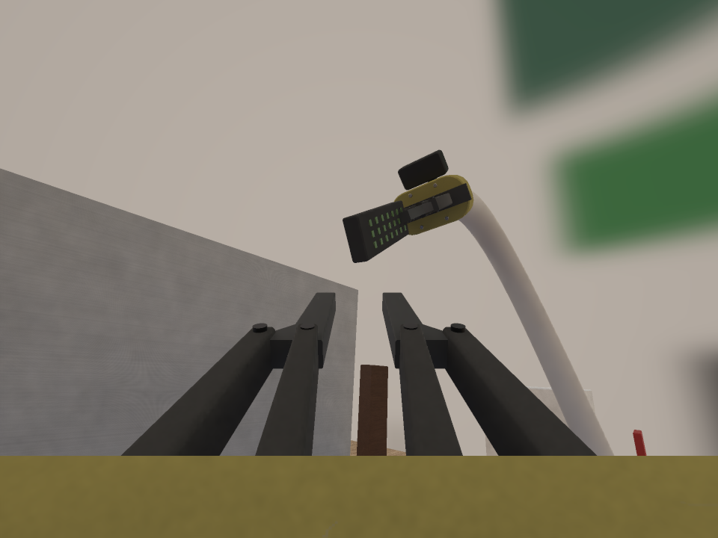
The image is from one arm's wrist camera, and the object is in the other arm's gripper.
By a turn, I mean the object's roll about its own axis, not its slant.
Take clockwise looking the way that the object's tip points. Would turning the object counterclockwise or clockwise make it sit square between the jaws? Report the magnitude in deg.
clockwise, 9 degrees
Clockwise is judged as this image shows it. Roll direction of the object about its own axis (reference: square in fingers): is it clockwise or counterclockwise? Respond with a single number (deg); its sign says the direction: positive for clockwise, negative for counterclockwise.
9
